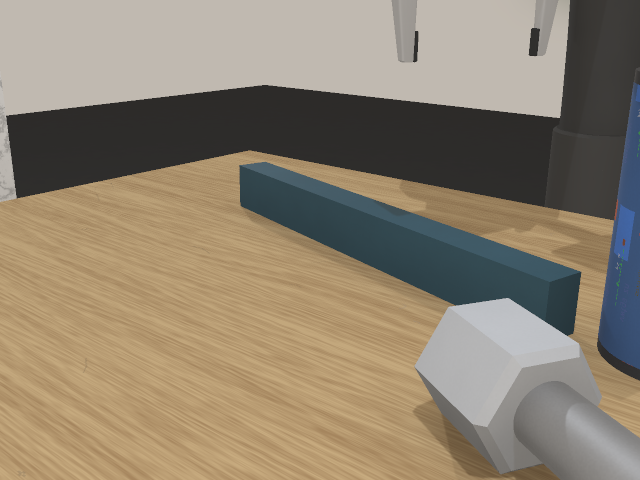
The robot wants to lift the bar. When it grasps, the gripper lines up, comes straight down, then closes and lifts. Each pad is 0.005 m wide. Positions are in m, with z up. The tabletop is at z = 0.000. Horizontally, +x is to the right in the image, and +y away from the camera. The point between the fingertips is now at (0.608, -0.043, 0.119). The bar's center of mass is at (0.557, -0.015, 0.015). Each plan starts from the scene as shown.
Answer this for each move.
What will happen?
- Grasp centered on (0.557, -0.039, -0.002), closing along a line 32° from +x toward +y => A finger hits the table on the way in.
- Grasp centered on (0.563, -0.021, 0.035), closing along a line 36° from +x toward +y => The fingers miss it, and close on air.
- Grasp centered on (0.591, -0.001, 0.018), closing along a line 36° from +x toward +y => A finger hits the bar on the way in.
